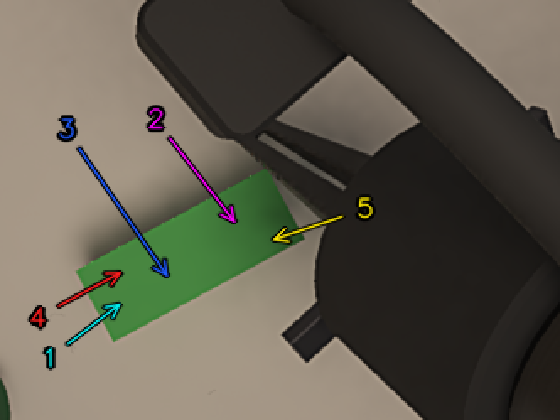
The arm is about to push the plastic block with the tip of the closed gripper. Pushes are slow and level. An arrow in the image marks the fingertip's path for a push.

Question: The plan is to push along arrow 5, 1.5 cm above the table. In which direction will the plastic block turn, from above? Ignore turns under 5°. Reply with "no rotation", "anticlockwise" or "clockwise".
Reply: no rotation
